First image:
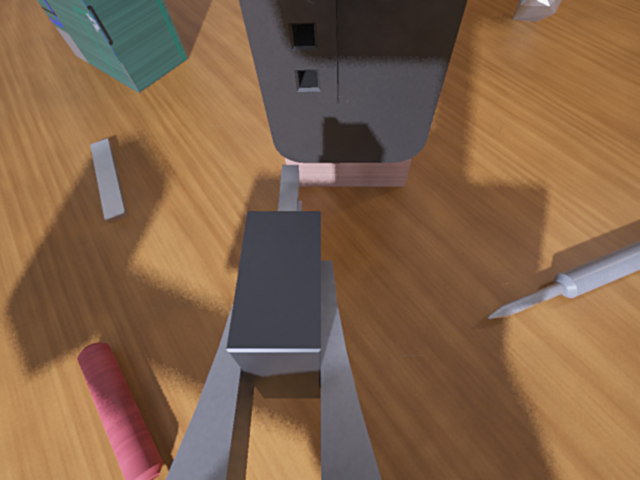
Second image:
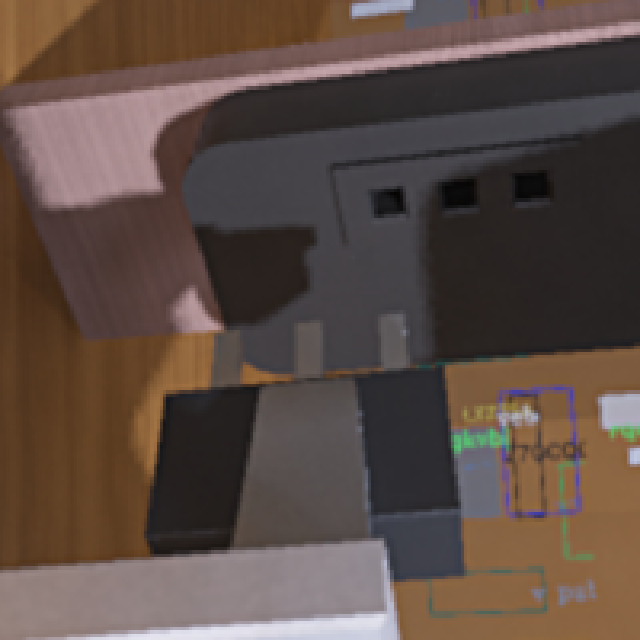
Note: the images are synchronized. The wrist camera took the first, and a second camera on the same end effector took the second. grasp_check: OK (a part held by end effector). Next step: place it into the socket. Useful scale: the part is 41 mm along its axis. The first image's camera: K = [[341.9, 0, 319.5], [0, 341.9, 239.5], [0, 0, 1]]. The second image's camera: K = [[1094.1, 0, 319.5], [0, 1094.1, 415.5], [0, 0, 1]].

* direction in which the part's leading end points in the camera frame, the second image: [0.00, -0.71, 0.70]

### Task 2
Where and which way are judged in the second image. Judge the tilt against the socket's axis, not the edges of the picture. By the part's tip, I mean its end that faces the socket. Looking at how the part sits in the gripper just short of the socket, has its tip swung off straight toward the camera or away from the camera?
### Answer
Its tip has swung 2° toward the camera.

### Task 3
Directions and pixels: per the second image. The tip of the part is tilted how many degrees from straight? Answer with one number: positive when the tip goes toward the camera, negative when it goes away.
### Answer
+2°

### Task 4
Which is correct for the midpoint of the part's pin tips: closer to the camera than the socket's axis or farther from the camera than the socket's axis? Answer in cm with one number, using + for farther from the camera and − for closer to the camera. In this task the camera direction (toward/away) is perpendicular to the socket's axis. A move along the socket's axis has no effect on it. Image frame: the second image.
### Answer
0.26

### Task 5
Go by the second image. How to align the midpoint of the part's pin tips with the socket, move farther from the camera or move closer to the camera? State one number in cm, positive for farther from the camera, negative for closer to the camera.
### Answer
-0.26

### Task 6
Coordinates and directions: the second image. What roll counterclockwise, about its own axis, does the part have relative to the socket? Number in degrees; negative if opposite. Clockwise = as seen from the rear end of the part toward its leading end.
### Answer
-3

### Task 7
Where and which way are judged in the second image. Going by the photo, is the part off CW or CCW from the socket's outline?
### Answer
It's off 3° CW.
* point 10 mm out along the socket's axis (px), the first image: [300, 62]
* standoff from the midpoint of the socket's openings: 3.51 cm
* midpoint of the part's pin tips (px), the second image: [310, 331]
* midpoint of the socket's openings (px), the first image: [303, 37]
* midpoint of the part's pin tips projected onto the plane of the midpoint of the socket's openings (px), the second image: [331, 200]

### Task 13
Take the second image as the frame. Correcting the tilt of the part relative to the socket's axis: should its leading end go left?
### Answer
no

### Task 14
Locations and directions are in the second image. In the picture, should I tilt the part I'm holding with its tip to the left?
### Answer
No

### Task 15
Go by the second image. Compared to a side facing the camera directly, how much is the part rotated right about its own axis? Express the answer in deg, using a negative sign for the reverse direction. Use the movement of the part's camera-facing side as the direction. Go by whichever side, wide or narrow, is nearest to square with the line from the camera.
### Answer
-9
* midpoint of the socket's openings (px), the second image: [458, 197]
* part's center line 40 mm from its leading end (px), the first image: [285, 374]
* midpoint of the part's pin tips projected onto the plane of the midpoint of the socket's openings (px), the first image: [303, 108]
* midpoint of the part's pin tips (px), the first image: [294, 205]
